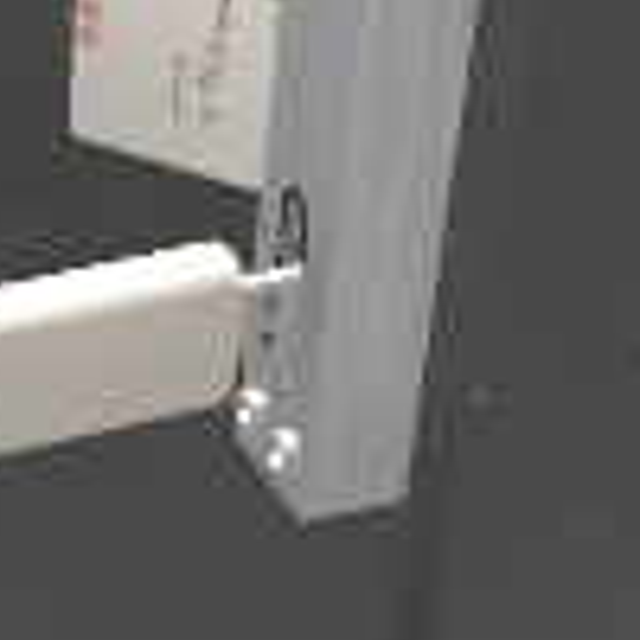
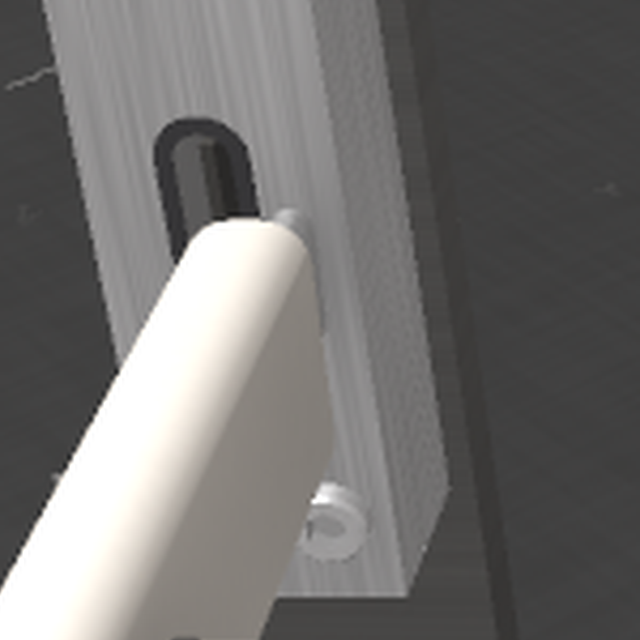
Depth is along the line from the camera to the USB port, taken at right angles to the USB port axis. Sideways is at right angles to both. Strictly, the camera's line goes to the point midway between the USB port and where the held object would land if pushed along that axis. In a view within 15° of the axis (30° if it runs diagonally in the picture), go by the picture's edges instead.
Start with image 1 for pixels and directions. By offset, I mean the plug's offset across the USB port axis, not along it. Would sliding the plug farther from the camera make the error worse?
No
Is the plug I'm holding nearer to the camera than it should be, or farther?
It's nearer than it should be.
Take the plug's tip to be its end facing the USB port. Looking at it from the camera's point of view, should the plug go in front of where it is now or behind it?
behind
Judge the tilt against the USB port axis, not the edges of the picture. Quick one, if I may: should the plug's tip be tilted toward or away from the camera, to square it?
Toward
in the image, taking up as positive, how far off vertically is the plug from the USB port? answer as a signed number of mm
-5.4 mm
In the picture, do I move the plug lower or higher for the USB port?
Move it higher in the picture.
